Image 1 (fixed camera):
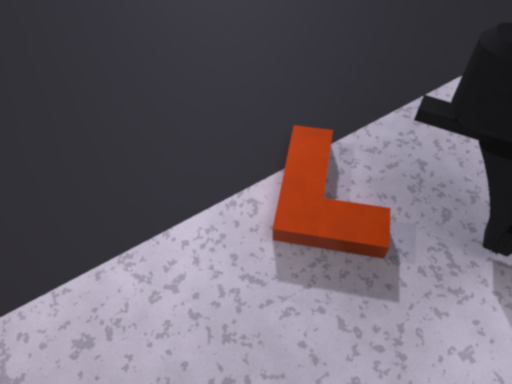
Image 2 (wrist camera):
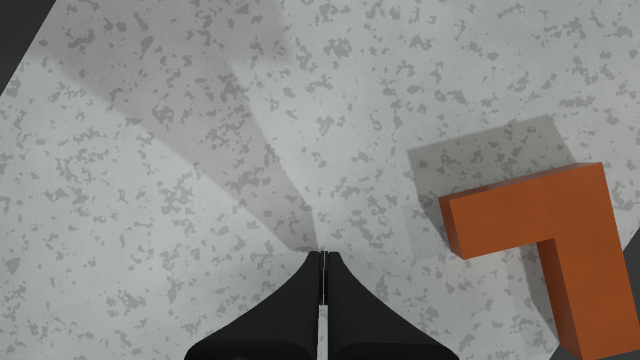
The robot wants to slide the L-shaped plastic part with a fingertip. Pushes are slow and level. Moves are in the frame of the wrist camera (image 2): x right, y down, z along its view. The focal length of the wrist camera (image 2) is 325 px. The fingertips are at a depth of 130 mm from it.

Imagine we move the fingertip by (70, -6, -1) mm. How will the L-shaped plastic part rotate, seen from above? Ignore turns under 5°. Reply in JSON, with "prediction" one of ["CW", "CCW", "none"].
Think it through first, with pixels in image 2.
The push goes from (324, 266) to (501, 252).
In image 2, it goes mostly right.
The center of mass is at (551, 245). Projected to the push's height, it's at (555, 246).
The push's line passes through the center of mass.
Pushing right, through the center of mass, slides it with almost no turn.
Answer: {"prediction": "none"}
